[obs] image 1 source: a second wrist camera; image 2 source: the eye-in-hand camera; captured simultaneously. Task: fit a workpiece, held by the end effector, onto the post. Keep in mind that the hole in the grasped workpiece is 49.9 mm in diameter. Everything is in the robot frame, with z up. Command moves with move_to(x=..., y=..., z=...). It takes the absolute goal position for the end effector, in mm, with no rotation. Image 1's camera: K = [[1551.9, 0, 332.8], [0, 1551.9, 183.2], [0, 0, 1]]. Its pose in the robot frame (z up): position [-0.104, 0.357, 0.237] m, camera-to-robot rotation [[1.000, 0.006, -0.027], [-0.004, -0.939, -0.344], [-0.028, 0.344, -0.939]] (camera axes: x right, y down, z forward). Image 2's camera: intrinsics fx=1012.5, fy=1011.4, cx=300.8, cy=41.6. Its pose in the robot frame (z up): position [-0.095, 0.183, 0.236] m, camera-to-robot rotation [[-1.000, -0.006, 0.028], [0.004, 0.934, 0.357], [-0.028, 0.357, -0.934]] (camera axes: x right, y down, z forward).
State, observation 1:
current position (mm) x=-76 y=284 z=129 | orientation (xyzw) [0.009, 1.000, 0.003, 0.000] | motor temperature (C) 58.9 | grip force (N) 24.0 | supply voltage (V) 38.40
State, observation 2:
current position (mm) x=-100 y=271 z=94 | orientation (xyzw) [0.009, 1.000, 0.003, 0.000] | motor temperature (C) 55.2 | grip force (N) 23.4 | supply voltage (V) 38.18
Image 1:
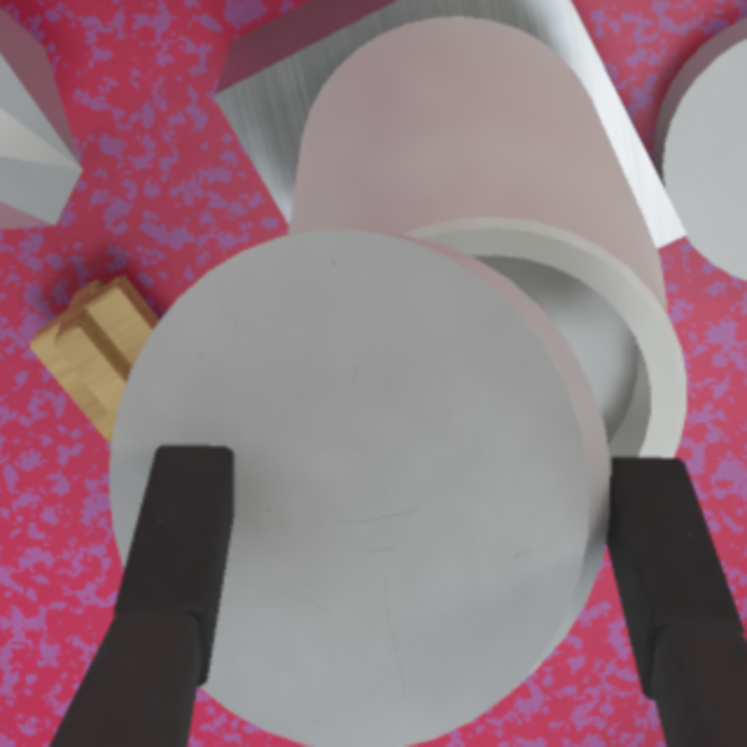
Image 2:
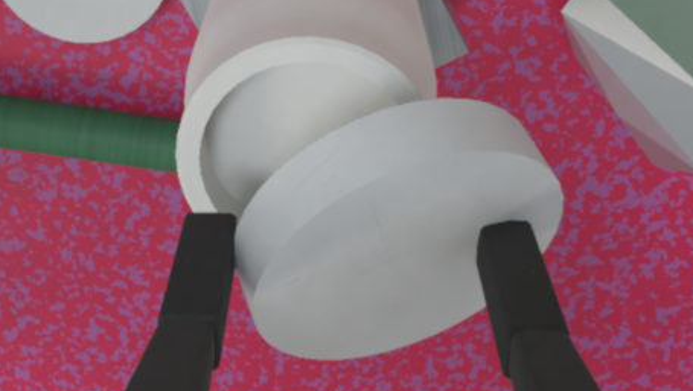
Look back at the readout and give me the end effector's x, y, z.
x=-100 y=271 z=94
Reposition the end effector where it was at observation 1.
move_to(x=-76, y=284, z=129)
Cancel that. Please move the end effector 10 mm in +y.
move_to(x=-100, y=281, z=94)
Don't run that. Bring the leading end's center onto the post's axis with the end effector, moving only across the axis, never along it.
move_to(x=-87, y=271, z=94)
